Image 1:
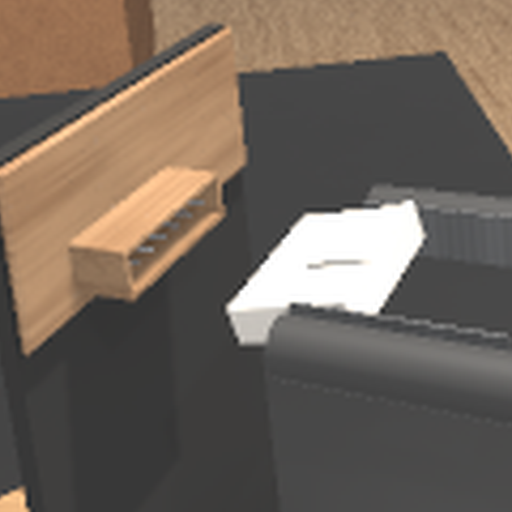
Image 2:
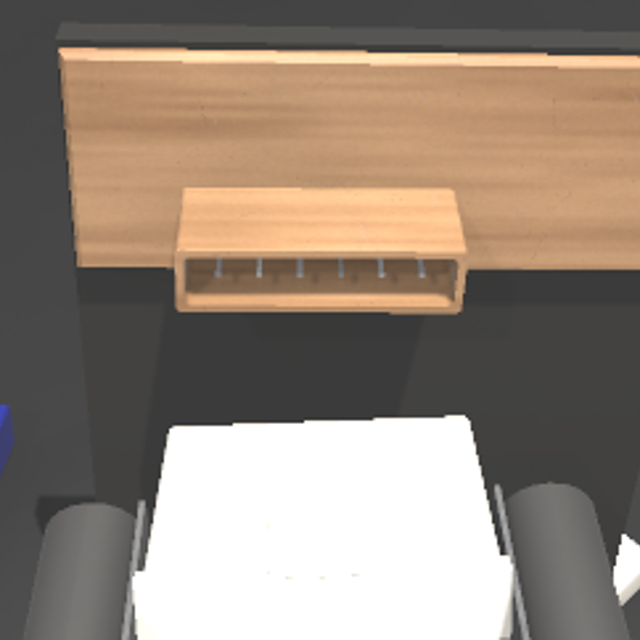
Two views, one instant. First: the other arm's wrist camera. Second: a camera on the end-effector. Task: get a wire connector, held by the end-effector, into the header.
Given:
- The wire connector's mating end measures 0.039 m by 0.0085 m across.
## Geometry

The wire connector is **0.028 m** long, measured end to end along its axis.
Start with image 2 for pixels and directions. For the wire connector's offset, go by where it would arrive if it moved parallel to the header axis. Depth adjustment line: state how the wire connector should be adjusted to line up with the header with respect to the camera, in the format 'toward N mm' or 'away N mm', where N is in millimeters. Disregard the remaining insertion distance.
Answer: toward 7.0 mm
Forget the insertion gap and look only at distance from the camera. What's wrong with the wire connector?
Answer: Too far from the camera.
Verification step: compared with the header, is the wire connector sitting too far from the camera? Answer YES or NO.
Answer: YES
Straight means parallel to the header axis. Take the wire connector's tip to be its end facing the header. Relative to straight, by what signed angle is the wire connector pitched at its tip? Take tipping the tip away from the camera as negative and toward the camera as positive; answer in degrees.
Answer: -14°
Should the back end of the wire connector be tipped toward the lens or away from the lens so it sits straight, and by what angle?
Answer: Away from the lens, 14°
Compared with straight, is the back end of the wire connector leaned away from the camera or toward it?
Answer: Toward the camera
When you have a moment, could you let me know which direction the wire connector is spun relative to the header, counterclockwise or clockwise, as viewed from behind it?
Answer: Counterclockwise
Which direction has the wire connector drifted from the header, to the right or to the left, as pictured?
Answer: It has drifted to the left.
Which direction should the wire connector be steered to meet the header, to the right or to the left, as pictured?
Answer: It should be steered to the right.
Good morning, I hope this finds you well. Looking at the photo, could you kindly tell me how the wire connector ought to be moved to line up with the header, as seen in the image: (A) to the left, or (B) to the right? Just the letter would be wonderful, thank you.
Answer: B
